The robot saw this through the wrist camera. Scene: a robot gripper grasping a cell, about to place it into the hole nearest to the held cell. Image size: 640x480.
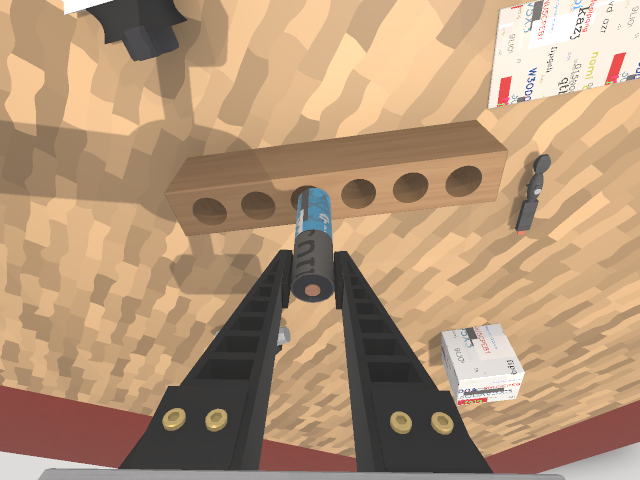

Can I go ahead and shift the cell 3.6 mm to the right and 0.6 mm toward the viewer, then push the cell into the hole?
No. That move goes the wrong way. Shift the cell 3.6 mm to the left and 0.6 mm toward the viewer. Then guide it straight in.
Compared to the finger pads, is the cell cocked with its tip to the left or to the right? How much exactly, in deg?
0 degrees
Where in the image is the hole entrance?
(307, 200)
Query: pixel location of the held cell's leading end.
(314, 201)
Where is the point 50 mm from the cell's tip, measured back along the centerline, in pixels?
(313, 263)
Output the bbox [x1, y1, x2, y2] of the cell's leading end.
[298, 187, 330, 214]
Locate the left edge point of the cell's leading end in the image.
(298, 201)
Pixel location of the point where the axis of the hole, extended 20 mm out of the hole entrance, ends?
(307, 221)
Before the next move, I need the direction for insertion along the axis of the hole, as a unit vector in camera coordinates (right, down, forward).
[-0.02, -0.64, 0.77]
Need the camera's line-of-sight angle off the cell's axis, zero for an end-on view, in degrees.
33 degrees
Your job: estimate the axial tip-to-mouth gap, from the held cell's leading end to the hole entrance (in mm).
0.3 mm
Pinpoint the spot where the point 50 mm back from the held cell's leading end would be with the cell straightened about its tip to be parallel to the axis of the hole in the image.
(314, 263)
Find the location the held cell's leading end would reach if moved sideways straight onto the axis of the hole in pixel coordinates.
(307, 200)
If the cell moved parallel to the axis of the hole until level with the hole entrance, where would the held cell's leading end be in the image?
(314, 201)
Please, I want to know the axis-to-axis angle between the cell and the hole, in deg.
1 degree
